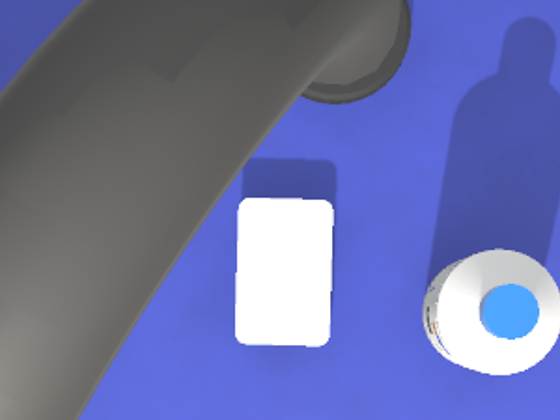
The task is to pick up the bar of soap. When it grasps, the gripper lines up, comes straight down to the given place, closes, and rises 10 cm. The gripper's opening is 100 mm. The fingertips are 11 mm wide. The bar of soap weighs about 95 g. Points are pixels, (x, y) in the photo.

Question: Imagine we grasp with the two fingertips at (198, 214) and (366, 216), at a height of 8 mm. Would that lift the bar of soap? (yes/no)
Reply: yes
